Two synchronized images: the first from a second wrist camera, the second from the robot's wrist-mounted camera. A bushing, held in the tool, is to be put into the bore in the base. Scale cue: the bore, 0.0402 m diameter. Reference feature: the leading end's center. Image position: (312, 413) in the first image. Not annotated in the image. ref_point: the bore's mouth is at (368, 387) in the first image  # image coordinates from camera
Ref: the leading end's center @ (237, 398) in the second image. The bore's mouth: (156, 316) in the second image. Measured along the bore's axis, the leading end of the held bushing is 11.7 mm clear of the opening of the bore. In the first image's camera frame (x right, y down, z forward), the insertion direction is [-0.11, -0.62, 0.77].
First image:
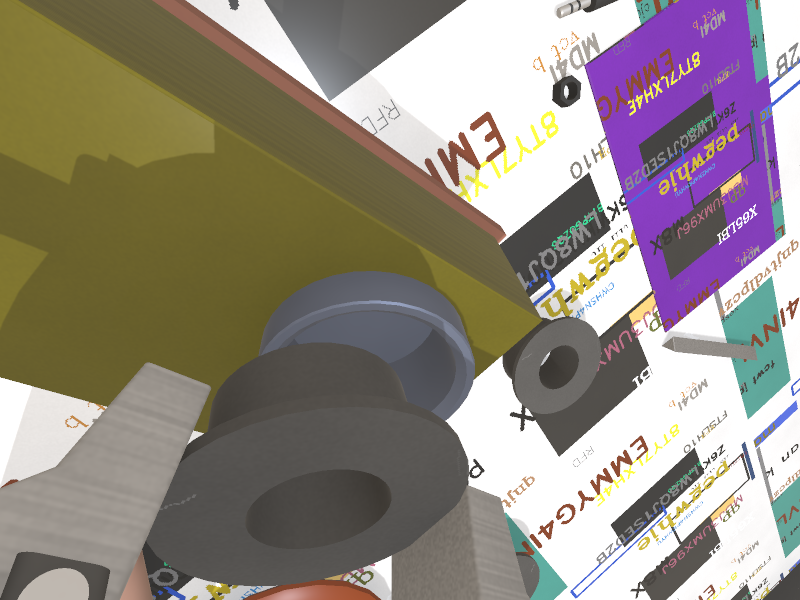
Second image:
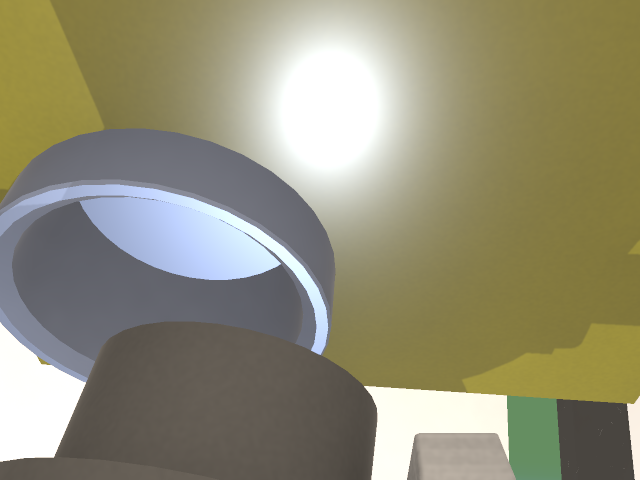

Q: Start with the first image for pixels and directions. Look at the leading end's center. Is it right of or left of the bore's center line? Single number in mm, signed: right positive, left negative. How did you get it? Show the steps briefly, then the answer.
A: Leading end at (312, 413), bore at (368, 387)
Gap along the axis ≈ 11.7 mm
Pushed straight in, it lands at (315, 367)
Its miss has a component of 52.6 px left
Scale that way ≈ 4.72 px/mm
Offset = 52.6 / 4.72 = 11.1 mm
So: -11.1
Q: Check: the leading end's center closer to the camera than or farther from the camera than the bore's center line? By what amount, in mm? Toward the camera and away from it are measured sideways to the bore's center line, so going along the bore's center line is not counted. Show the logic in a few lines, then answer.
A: The first image: leading end at (312, 413), bore at (368, 387)
The second image: leading end at (237, 398), bore at (156, 316)
Let g be the gap along the axis, d the offset away from the first image's camera, and s the offset to the right in the first image
s ≈ -11.1 mm
In the first image it looks 3.9 mm out along the axis: 0.76 g + 0.64 d + 0.05 s = 3.9
In the second image it looks 6.9 mm out along the axis: 0.82 g - 0.35 d + 0.46 s = 6.9
Solving: g = 11.7 mm, d = -6.9 mm
So: Closer, 6.9 mm
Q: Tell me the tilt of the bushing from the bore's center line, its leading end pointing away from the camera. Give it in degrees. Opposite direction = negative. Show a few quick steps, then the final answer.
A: Leading end at (312, 413)
10 mm back along its center line: (316, 460)
If it were straight, that would be at (309, 463)
The difference has a component of 1.3 px closer to the camera
At about 3.31 px/mm, that's 1.3 / 3.31 = 0.4 mm
Its tail end leans asin(0.4 / 10) = 2° that way, so its leading end points farther from the camera
So: +2
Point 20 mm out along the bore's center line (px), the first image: (373, 472)
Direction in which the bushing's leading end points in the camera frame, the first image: [-0.23, -0.59, 0.78]
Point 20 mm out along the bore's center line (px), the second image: (111, 454)
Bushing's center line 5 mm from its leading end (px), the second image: (226, 437)
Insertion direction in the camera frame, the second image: [0.07, -0.71, 0.70]
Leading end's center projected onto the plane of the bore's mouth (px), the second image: (251, 322)
